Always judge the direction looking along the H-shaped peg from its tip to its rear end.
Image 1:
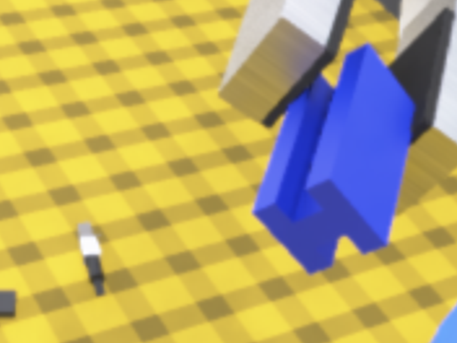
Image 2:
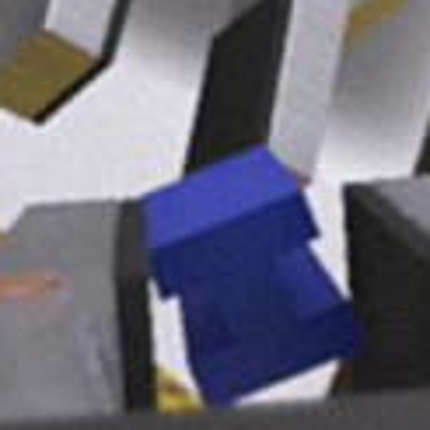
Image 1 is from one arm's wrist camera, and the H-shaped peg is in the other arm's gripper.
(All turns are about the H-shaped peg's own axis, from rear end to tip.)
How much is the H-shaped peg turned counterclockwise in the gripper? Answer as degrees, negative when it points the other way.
-18

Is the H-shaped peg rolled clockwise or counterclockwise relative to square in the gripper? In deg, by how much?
18 degrees clockwise
